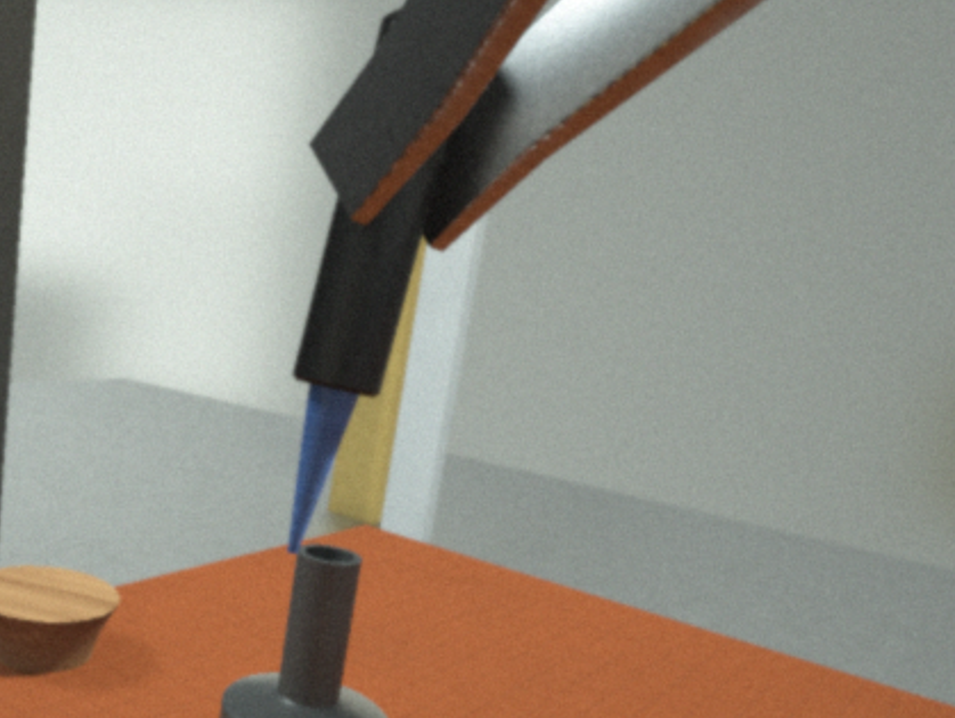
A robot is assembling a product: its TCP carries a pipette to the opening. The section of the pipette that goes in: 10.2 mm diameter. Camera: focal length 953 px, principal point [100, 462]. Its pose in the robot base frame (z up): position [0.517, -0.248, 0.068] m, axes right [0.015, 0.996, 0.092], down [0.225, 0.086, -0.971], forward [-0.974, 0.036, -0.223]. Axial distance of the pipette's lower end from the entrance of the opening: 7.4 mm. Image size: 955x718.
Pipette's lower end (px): [292, 552]
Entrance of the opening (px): [329, 554]
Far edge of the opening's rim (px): [330, 547]
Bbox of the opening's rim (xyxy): [304, 546, 354, 562]
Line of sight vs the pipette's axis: 80 degrees
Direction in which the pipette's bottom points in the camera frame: [-0.22, 0.97, 0.14]
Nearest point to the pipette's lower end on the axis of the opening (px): [334, 523]
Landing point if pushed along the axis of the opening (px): [287, 586]
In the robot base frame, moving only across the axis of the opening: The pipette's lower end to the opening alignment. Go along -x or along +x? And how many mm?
25 mm -x
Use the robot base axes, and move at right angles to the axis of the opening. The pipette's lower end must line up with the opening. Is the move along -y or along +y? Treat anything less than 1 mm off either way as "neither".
+y
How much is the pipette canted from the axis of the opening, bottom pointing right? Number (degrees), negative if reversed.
-6
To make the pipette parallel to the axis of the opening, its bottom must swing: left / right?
Right
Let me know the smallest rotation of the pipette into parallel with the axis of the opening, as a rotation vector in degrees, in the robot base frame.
[7, 5, 0]
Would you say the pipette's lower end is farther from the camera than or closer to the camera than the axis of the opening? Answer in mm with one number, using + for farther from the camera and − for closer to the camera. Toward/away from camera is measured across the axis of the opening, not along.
-28
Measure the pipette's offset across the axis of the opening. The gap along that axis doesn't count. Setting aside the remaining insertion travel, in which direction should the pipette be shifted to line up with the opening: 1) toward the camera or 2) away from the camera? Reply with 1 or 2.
2
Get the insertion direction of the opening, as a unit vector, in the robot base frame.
[0.00, 0.00, -1.00]
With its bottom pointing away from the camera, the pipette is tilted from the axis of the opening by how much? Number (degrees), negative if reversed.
-6
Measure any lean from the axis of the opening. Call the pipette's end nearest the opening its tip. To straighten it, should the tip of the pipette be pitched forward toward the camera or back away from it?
The tip should be pitched back away from the camera.
